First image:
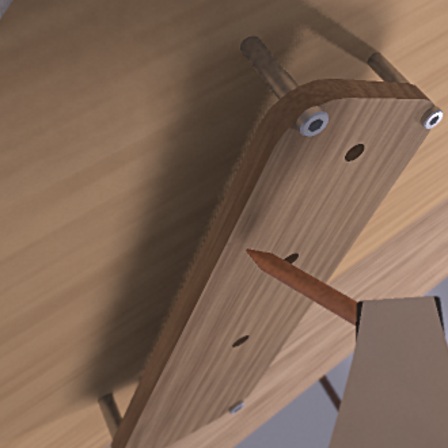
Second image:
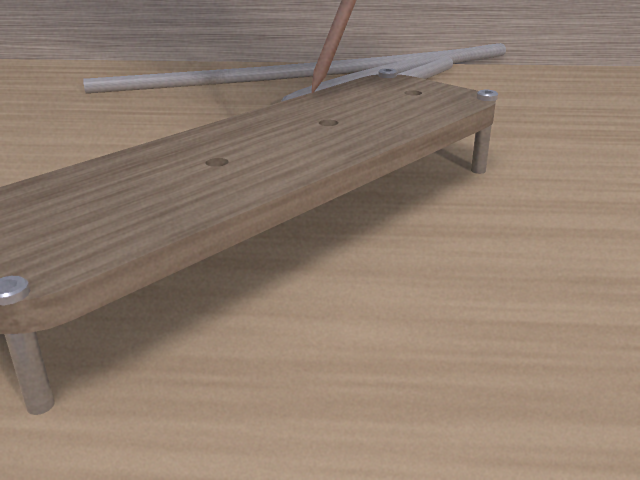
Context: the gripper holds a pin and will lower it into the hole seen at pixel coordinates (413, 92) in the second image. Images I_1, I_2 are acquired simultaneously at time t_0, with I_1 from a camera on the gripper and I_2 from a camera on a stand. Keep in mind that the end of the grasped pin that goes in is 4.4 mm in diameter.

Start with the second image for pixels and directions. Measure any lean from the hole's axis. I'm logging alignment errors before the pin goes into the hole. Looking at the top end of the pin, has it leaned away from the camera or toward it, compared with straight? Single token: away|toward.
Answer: away
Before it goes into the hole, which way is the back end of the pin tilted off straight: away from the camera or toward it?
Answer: The back end is tilted 10° away from the camera.
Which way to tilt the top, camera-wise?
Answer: Toward the camera.
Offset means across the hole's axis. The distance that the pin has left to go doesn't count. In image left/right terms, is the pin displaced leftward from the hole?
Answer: Yes
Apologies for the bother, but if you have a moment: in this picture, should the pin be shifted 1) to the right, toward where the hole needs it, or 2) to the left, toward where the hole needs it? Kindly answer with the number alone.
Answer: 1
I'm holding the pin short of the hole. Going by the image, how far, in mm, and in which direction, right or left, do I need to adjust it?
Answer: 33.0 mm, right
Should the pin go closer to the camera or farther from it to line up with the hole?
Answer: Farther
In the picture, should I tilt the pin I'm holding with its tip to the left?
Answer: No
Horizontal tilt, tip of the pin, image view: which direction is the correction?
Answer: Right
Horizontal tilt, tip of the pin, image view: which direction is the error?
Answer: Left
